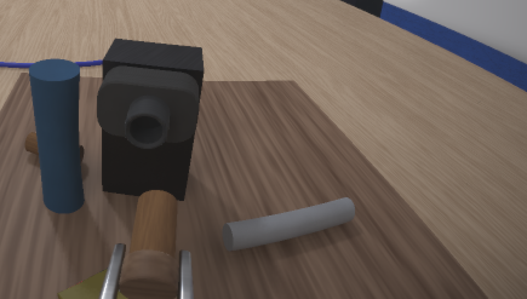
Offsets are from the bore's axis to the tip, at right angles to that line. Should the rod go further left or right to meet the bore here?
left

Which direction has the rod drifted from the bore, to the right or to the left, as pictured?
It has drifted to the right.

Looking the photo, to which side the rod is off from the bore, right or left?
Right

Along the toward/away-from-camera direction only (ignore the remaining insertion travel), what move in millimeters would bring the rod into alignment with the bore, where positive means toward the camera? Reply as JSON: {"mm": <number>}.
{"mm": 8.7}
